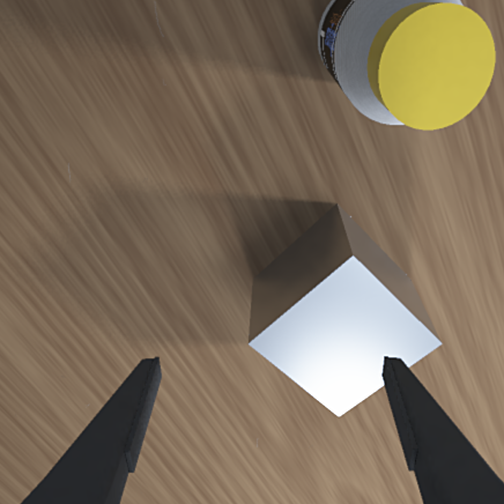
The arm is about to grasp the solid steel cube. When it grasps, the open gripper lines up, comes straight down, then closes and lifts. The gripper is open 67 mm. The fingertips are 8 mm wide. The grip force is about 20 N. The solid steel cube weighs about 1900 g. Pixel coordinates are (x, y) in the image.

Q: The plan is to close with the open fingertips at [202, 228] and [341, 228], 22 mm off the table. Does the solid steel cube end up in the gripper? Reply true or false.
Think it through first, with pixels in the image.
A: Way in: a finger hits the solid steel cube at [355, 257].
Answer: false
